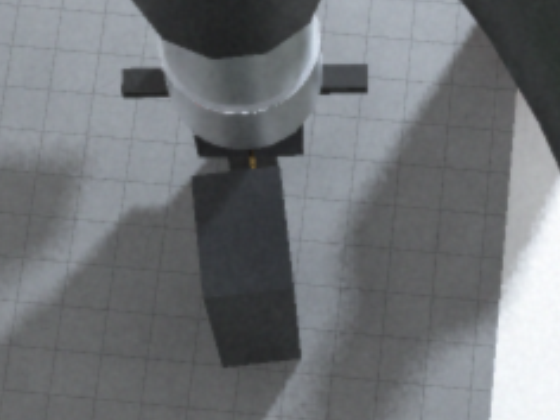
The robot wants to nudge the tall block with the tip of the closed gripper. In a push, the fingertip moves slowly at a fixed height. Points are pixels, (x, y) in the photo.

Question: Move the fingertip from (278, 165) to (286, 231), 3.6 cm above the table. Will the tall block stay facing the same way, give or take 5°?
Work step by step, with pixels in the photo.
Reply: In the photo, it goes mostly down.
The center of mass is at (249, 273). Projected to the push's height, it's at (251, 282).
The push's line passes right of the center of mass.
Pushing down, right of the center of mass, turns it clockwise.
Answer: No
